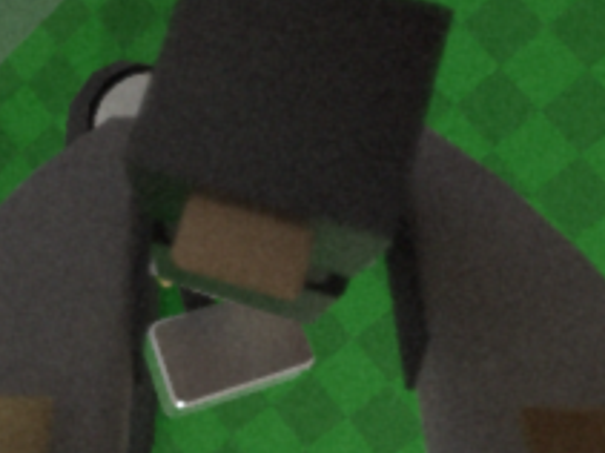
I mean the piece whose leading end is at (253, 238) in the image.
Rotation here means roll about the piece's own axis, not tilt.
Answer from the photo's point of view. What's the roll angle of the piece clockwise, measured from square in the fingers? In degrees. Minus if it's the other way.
+16
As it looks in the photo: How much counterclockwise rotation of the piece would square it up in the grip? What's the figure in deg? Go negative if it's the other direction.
+16
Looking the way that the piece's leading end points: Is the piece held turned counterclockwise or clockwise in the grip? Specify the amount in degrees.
clockwise, 16°
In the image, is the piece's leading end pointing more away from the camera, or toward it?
away
